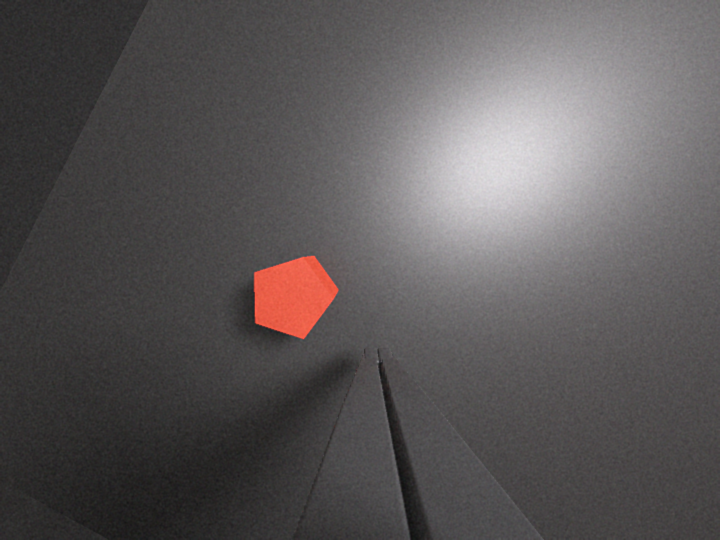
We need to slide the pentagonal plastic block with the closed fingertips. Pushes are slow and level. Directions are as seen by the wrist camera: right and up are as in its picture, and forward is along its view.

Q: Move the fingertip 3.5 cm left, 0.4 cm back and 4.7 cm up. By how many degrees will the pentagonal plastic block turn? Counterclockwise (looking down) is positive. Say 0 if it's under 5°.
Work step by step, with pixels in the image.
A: The push goes from (377, 357) to (318, 280).
In the image, it goes mostly up.
The center of mass is at (297, 293). Projected to the push's height, it's at (292, 296).
The push's line passes right of the center of mass.
Pushing up, right of the center of mass, turns it counterclockwise.
Answer: 40

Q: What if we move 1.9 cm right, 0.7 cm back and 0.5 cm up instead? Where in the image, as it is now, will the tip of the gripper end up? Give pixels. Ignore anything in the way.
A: (411, 353)

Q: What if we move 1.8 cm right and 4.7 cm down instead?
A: (407, 435)

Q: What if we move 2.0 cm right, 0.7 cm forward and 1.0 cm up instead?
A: (407, 338)

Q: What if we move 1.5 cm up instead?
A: (377, 333)

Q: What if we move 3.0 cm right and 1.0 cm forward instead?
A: (422, 352)

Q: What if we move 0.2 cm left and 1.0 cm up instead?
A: (373, 340)

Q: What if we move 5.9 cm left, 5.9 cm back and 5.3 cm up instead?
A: (229, 269)
